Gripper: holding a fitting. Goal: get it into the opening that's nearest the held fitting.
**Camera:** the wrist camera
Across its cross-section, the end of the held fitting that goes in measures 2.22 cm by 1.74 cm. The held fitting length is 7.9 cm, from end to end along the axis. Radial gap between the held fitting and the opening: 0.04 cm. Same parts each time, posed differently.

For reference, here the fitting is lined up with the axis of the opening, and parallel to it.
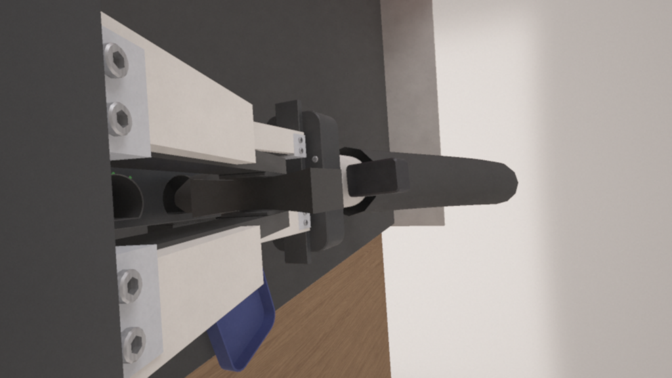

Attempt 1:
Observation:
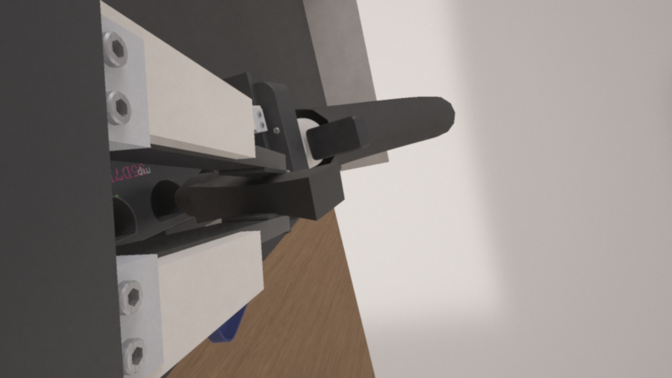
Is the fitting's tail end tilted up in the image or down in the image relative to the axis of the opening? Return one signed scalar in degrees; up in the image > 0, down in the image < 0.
-6
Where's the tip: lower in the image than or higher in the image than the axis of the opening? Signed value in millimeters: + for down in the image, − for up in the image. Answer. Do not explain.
-1.0
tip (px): (183, 198)

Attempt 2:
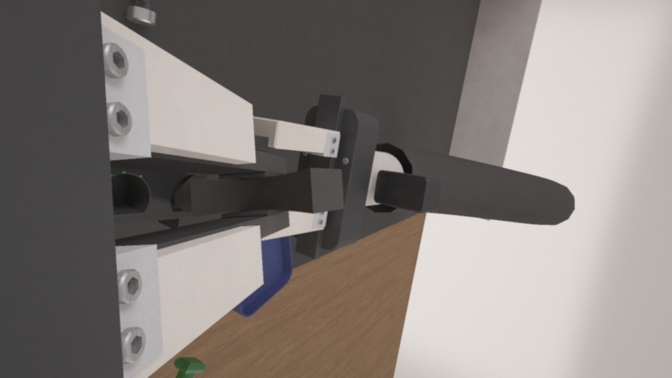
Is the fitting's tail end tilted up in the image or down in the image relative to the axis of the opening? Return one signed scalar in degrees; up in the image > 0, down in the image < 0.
17
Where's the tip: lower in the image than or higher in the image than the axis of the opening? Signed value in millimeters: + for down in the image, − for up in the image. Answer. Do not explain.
2.3
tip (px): (183, 198)

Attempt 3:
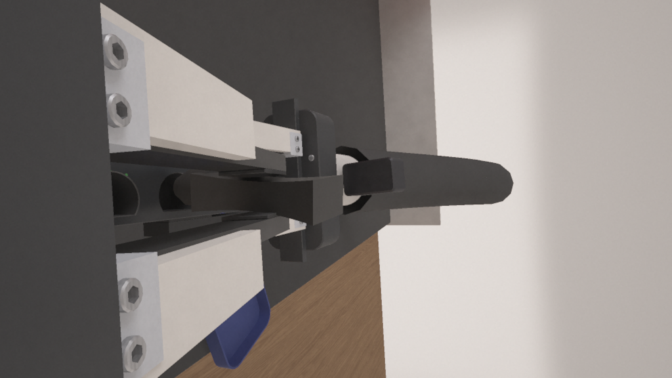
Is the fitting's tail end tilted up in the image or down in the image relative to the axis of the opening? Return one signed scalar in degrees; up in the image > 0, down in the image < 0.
-6
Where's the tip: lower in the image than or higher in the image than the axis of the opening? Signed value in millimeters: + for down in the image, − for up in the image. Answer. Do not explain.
-4.4
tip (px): (182, 187)

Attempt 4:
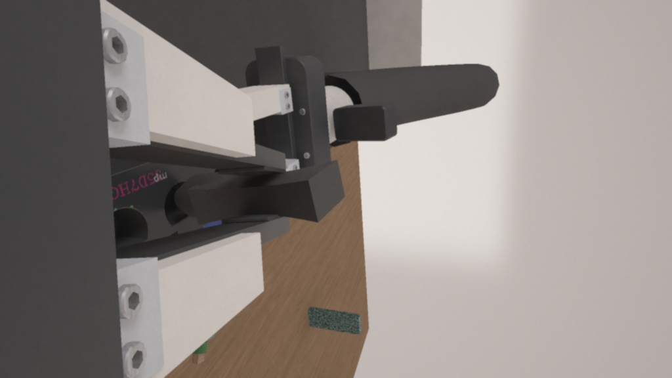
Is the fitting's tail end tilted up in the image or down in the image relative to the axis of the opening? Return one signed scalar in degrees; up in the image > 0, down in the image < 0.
6
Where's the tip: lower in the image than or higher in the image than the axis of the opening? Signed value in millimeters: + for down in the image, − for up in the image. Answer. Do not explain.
-3.2
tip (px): (183, 198)

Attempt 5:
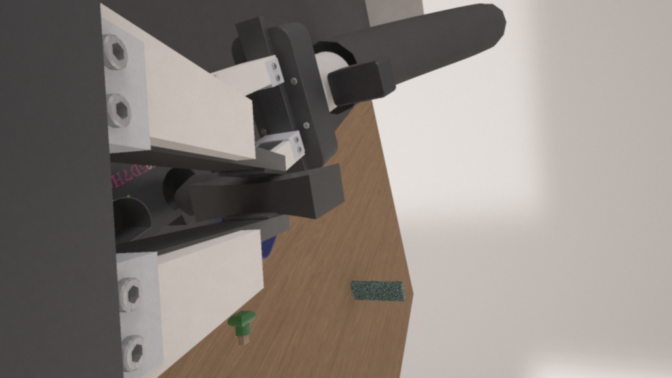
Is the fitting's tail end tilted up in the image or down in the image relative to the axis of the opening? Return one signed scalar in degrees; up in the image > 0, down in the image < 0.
0
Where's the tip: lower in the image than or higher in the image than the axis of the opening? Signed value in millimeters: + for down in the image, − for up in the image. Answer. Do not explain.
4.6
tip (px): (183, 198)

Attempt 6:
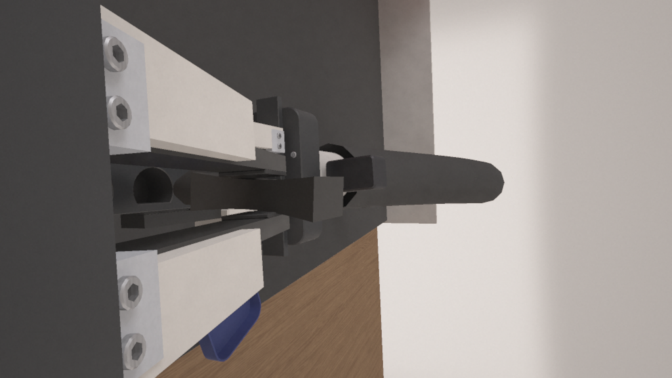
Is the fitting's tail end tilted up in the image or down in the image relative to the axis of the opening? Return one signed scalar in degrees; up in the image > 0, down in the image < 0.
-5
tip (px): (182, 188)

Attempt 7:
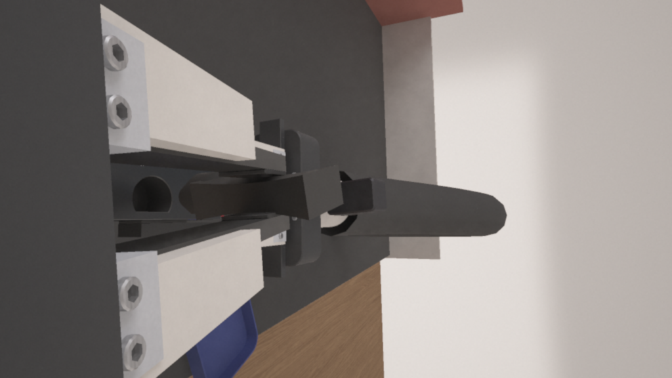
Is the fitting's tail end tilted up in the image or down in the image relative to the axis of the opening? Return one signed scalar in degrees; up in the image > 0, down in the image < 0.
-1
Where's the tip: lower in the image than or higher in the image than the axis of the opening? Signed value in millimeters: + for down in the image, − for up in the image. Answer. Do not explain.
0.3
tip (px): (188, 196)
